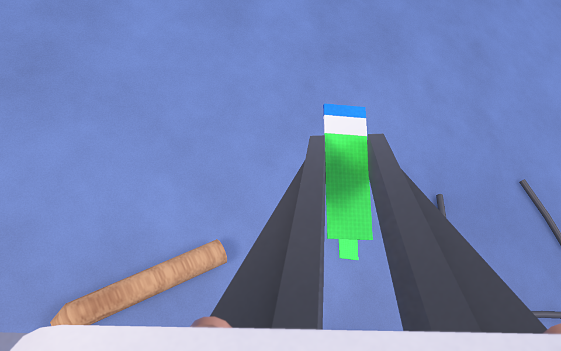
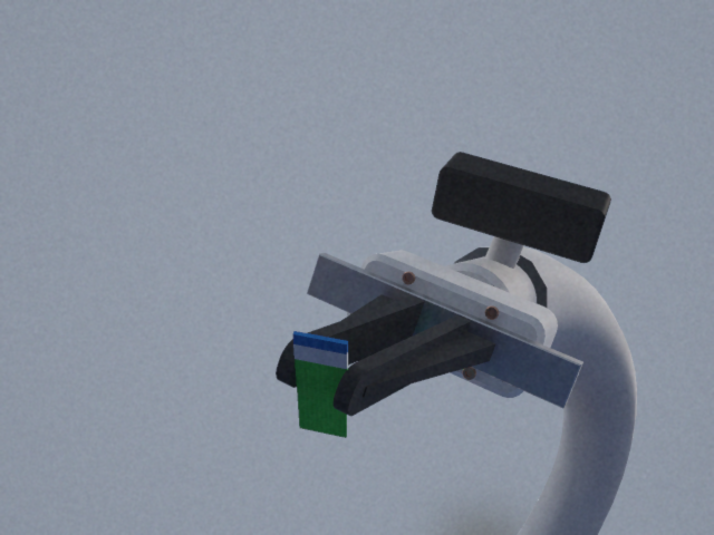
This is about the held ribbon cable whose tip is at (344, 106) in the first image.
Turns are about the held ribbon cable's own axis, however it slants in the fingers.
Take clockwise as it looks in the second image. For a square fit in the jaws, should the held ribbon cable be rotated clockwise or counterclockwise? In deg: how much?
Clockwise, 17 degrees

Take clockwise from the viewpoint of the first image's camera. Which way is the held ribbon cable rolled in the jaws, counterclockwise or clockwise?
Clockwise
